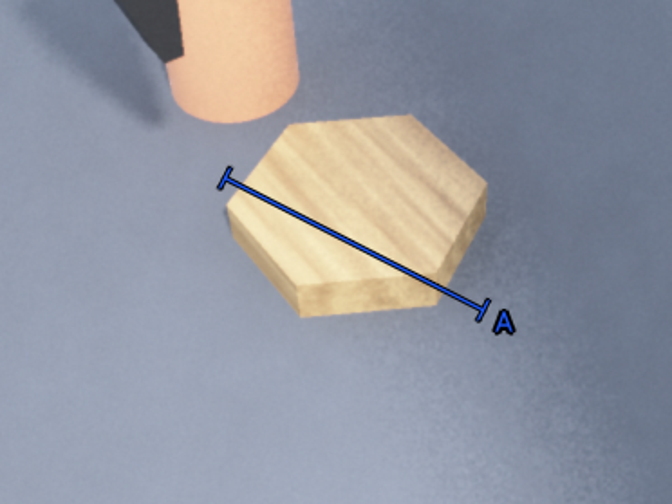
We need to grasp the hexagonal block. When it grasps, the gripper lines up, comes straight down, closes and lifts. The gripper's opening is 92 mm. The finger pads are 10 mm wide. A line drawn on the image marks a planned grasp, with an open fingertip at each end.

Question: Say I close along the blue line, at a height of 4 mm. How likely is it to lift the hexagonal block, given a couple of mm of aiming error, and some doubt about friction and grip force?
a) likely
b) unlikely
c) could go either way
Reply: a
